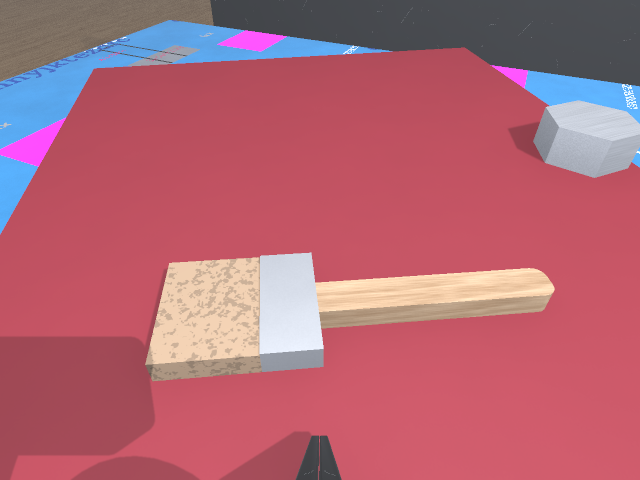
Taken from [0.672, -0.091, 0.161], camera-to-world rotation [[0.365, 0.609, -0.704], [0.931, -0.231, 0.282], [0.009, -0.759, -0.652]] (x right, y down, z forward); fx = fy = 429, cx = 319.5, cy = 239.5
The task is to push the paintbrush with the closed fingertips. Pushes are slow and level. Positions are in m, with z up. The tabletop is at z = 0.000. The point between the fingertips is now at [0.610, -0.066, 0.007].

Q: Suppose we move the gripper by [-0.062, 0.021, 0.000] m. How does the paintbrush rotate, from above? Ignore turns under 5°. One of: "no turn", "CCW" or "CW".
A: no turn
